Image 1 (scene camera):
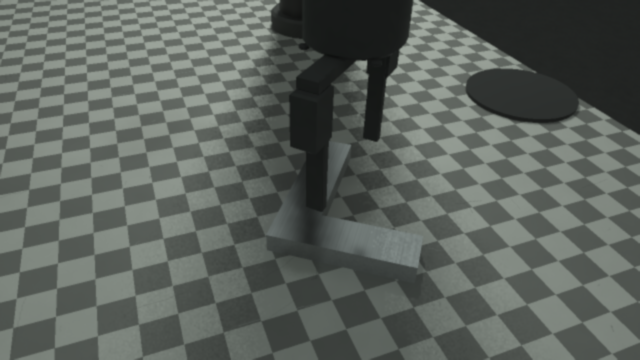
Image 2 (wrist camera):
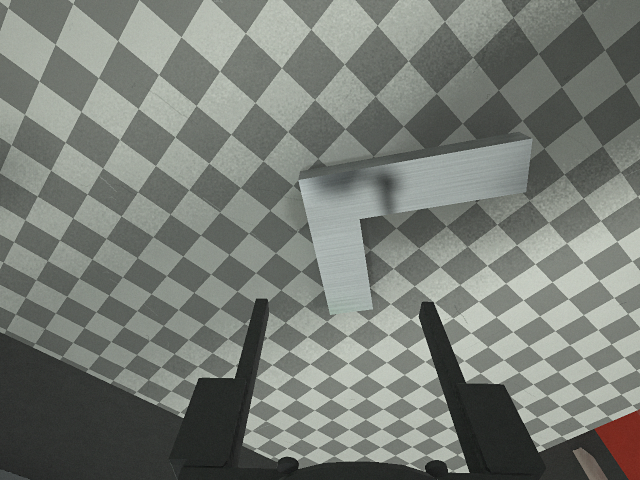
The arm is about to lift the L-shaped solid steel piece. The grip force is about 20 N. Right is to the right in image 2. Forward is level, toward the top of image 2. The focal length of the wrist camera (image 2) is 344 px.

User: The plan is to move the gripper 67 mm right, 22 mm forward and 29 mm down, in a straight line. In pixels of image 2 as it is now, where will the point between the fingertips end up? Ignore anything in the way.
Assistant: (483, 233)

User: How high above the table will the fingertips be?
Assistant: 33 mm

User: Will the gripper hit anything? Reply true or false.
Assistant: false

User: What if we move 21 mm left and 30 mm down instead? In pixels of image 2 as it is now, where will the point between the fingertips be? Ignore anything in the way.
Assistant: (301, 267)
